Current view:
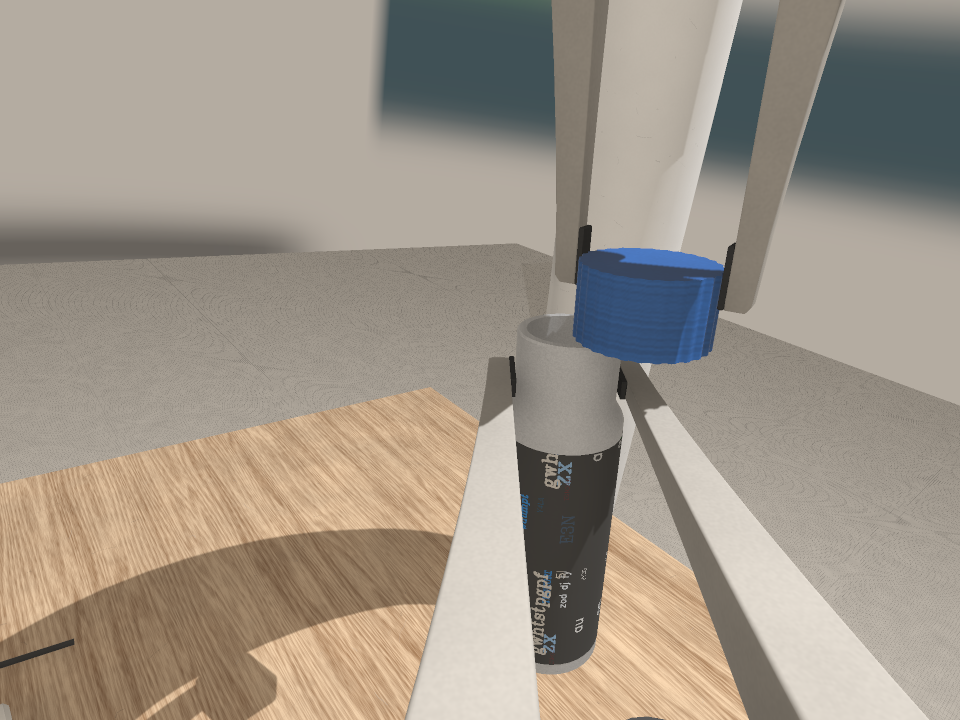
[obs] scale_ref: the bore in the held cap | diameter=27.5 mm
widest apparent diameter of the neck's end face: 102 px
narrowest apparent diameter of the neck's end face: 33 px
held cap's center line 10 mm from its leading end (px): [645, 298]
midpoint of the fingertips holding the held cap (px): [647, 294]
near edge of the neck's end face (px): [565, 347]
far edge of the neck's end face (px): [574, 314]
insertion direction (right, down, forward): [-0.02, 0.92, 0.38]
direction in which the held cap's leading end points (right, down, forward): [-0.02, 0.92, 0.38]

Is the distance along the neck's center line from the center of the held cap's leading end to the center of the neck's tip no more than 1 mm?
yes
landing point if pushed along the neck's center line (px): [640, 338]

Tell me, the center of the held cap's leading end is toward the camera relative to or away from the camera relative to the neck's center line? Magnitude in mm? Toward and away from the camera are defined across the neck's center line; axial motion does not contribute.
toward, 1.9 mm

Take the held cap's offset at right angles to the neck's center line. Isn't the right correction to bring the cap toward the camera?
No
